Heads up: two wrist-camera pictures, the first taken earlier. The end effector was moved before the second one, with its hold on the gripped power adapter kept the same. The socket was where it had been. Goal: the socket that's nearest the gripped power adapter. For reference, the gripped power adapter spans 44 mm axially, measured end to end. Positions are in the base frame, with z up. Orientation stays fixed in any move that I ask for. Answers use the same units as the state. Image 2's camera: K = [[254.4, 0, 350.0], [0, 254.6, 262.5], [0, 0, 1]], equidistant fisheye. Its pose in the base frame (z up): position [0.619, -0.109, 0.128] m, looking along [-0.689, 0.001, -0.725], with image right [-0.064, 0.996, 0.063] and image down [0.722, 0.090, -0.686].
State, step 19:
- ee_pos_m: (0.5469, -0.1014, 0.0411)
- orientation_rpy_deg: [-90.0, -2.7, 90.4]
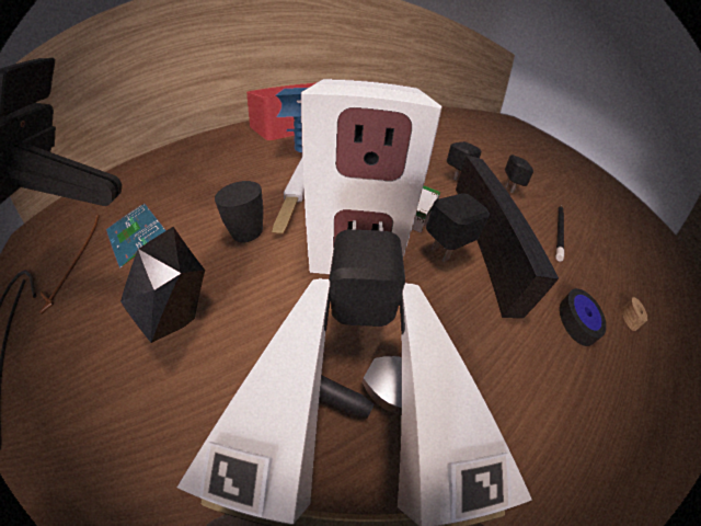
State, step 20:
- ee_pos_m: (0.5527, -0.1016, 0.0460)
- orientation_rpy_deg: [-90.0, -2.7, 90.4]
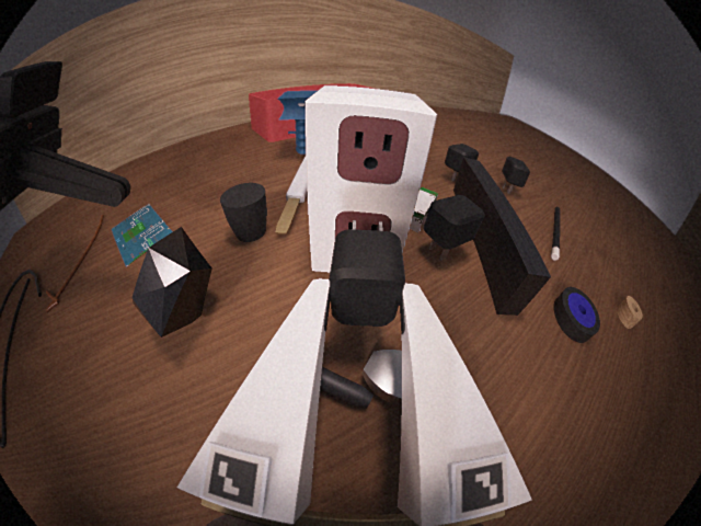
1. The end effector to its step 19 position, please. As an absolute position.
(0.5469, -0.1014, 0.0411)
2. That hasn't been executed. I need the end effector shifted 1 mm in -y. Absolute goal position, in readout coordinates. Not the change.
(0.5527, -0.1026, 0.0460)
